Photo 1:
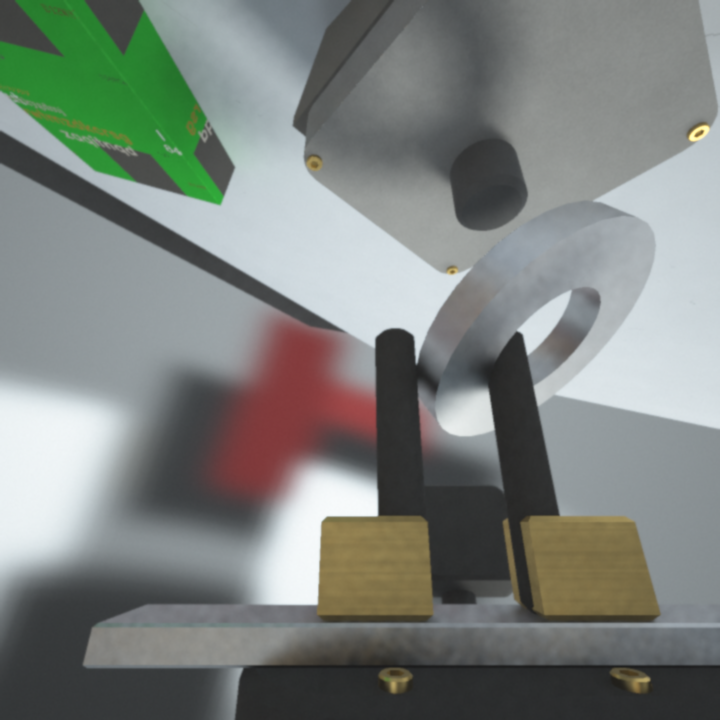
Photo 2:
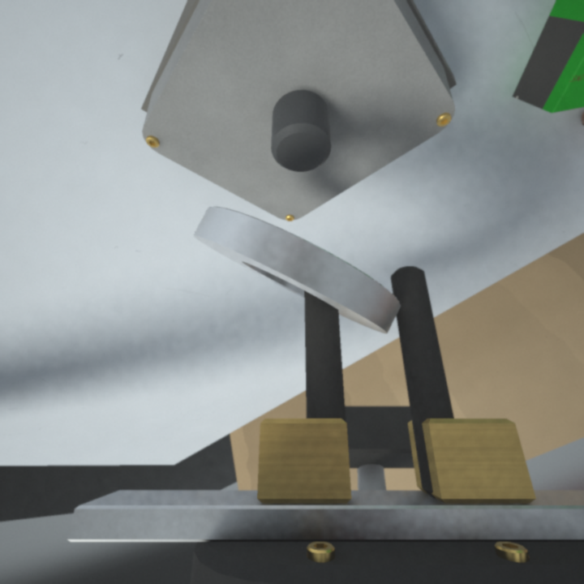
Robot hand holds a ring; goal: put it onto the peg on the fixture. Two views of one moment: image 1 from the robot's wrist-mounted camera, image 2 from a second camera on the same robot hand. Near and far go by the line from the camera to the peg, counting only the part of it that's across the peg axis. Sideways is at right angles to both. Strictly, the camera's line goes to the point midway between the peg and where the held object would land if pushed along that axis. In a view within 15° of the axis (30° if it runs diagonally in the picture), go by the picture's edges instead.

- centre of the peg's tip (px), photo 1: (491, 209)
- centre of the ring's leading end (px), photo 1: (519, 326)
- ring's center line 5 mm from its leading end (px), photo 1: (534, 338)
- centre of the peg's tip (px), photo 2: (301, 153)
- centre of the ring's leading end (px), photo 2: (302, 262)
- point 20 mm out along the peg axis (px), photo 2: (301, 198)
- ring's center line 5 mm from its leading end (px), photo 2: (295, 276)
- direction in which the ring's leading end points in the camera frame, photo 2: [0.45, -0.89, 0.05]
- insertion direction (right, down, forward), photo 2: [0.00, -0.93, 0.38]
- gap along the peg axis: 44 mm
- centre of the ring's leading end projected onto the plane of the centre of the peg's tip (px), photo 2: (300, 156)
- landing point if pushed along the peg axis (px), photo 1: (492, 206)

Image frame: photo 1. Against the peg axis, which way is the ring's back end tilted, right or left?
right

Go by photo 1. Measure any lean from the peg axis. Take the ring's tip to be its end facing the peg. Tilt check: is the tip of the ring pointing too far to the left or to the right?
left

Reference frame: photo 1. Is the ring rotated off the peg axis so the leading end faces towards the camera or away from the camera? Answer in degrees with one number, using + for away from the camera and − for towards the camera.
4

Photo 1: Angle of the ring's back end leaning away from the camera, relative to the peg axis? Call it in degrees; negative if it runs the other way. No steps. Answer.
-4

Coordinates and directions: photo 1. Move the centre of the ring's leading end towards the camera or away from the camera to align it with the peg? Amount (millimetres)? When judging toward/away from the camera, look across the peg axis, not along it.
1 mm away
